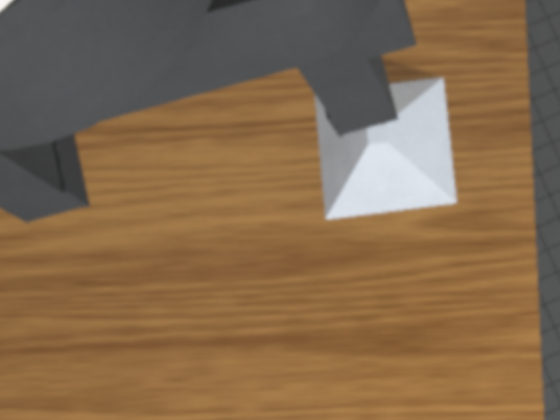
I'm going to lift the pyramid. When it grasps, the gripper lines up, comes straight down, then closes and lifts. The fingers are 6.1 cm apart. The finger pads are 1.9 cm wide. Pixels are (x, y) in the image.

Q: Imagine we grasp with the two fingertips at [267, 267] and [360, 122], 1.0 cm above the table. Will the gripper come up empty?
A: Yes.
